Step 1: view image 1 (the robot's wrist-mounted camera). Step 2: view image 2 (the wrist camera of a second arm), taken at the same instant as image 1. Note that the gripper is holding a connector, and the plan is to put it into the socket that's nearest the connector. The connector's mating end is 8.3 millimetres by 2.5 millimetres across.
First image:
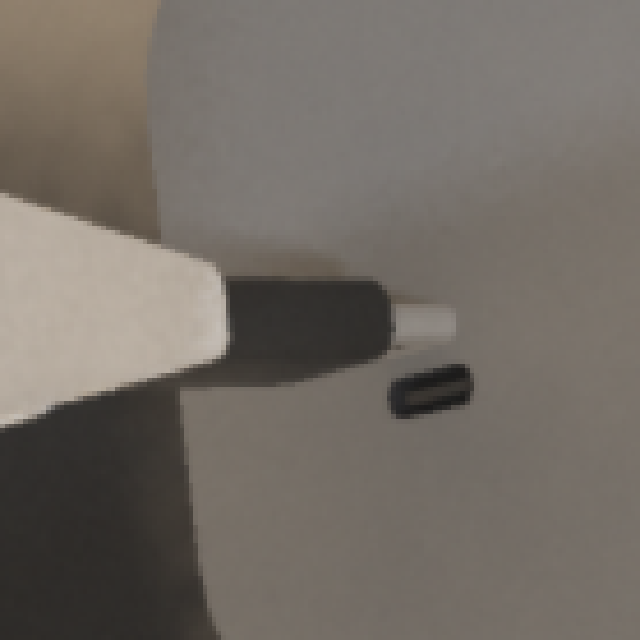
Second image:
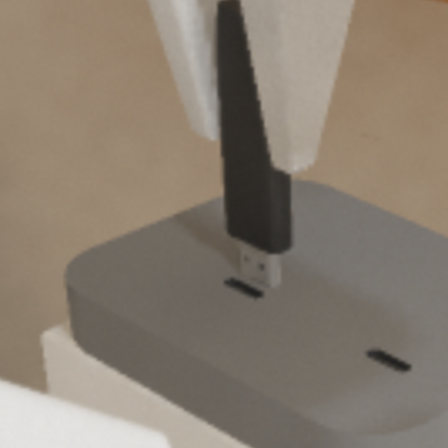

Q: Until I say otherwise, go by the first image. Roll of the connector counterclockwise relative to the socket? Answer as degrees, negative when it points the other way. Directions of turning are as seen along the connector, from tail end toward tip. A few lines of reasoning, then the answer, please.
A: Across its tip, its midline runs from x=415, y=313 to x=420, y=351
Matched to the socket, that would run from x=415, y=313 to x=419, y=351
So it's rolled about 0°
So: 0
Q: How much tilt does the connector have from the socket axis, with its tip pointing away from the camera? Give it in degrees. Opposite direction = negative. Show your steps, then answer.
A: Tip at x=417, y=332
10 mm back along its center line: x=294, y=333
If it were straight, that would be at x=294, y=333
The difference has a component of 0.0 px away from the camera
At about 9.82 px/mm, that's 0.0 / 9.82 = 0.0 mm
Its tail end leans asin(0.0 / 10) = 0° that way
So: 0
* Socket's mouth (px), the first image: x=429, y=392
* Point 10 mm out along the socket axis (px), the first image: x=306, y=396
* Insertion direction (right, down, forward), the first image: [0.74, -0.04, 0.68]
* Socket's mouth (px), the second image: x=243, y=288
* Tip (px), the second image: x=260, y=278
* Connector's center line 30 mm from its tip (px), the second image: x=253, y=102
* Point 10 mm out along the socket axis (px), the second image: x=241, y=231
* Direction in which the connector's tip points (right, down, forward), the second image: [-0.02, 0.79, 0.61]
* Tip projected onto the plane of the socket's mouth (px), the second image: x=260, y=279
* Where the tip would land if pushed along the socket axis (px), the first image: x=419, y=332
